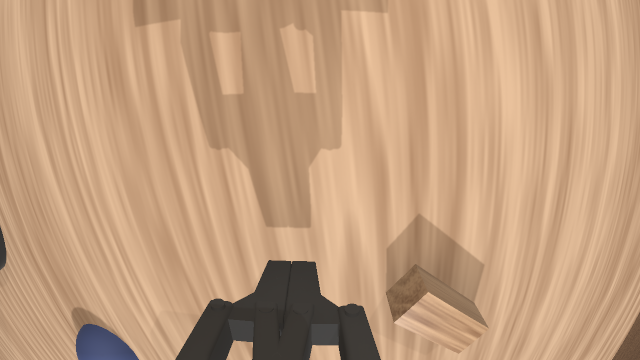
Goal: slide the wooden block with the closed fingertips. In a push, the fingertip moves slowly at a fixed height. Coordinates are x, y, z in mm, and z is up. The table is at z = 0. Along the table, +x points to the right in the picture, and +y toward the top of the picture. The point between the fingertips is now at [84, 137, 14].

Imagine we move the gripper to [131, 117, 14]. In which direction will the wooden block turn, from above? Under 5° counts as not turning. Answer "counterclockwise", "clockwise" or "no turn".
no turn

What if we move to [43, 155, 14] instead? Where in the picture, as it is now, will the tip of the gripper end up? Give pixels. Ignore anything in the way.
[182, 227]

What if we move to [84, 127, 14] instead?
[293, 291]
